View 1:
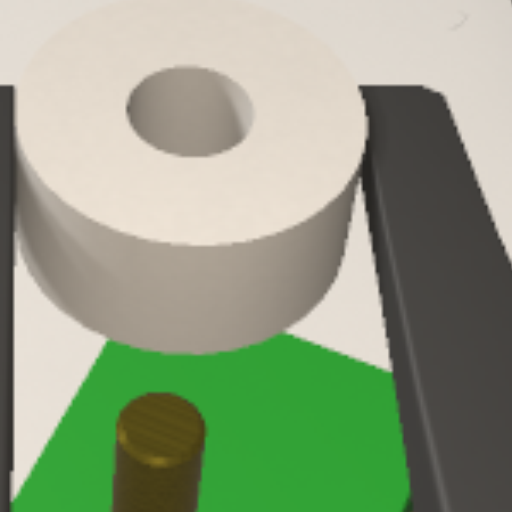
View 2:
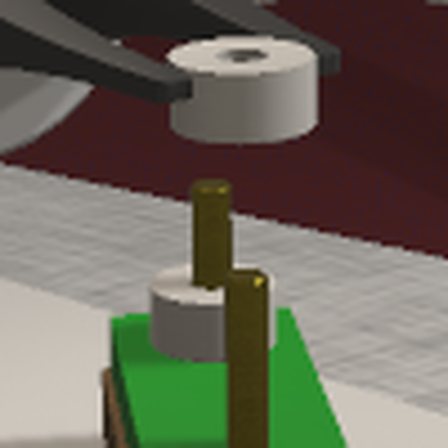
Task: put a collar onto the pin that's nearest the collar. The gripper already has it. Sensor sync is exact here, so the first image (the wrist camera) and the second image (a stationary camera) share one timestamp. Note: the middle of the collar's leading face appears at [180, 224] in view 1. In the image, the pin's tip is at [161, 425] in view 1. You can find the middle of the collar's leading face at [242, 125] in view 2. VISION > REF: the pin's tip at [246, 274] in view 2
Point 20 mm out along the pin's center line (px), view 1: [174, 268]
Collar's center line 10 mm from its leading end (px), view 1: [188, 127]
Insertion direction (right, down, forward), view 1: [-0.01, 0.70, 0.72]
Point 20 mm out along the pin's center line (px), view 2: [245, 158]
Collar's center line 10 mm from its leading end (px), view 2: [241, 65]
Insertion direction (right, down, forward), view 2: [0.01, 0.93, 0.37]
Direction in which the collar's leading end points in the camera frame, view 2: [0.01, 0.93, 0.37]
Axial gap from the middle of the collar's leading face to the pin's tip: 25.5 mm
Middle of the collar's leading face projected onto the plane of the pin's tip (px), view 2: [244, 273]
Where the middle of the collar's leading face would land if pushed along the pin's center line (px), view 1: [162, 430]
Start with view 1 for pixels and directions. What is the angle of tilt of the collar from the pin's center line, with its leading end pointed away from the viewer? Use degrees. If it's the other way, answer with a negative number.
0
